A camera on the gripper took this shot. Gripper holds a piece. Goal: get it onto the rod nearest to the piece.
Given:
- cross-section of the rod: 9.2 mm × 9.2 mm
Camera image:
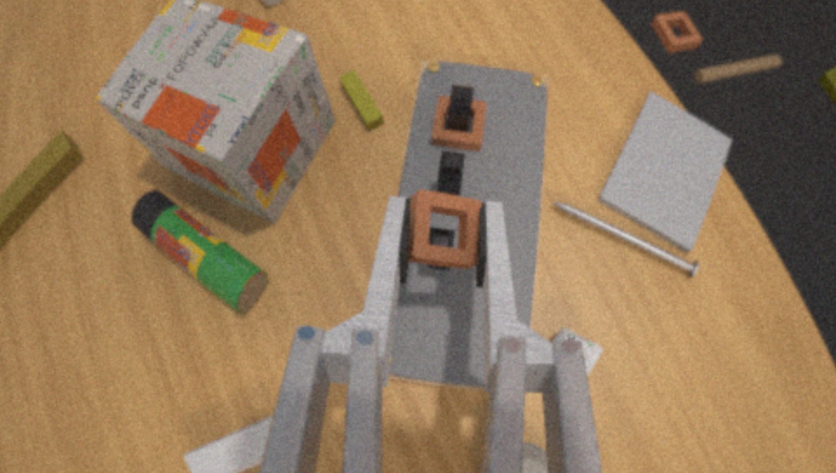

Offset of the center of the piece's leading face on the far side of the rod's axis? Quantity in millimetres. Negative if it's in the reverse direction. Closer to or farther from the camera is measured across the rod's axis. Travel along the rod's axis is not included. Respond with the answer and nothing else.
-2.7
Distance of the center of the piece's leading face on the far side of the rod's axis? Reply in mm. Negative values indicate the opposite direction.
-2.7
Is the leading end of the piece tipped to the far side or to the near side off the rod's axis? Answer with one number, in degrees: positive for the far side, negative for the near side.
4
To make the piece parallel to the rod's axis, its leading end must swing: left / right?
right
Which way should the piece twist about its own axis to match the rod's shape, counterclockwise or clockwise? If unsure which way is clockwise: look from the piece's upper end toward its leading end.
clockwise
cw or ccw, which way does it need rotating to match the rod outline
cw
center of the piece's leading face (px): (440, 232)
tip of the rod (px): (440, 238)
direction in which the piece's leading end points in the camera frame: [-0.37, 0.25, 0.89]
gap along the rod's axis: 15.6 mm
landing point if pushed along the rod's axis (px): (439, 246)
